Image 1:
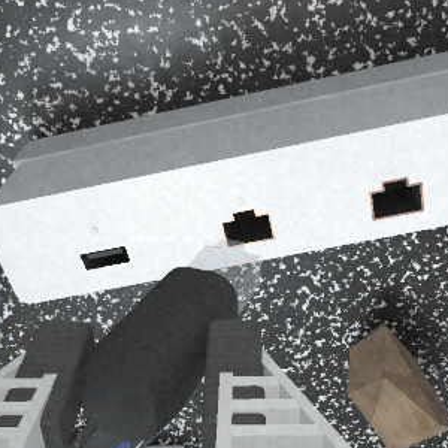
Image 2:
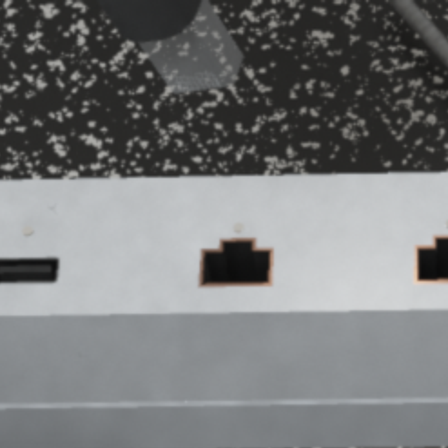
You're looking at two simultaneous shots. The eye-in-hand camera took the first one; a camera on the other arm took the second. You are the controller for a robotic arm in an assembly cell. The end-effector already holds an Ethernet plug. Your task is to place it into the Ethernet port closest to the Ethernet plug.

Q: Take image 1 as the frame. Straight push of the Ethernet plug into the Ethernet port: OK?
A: No. Tilt the Ethernet plug's back end 21° right and 2° to the far side, pivoting on its leading end. Roll it 12° counterclockwise, as seen from its back end. Shift the Ethernet plug 3.2 mm right and 12.3 mm to the far side. Then guide it straight in.
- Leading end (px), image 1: x=233, y=264
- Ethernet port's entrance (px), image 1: x=247, y=230
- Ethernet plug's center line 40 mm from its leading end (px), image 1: x=131, y=387
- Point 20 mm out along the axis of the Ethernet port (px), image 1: x=248, y=270
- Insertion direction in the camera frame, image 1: [-0.02, -0.52, 0.85]
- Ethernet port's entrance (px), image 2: x=236, y=267
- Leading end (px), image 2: x=209, y=75
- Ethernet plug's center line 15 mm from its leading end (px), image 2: x=165, y=10
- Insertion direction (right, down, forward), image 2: [0.03, 0.46, 0.89]
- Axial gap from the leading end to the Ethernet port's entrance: 37.3 mm
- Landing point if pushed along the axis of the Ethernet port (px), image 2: x=236, y=210
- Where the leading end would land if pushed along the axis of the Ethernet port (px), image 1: x=235, y=187
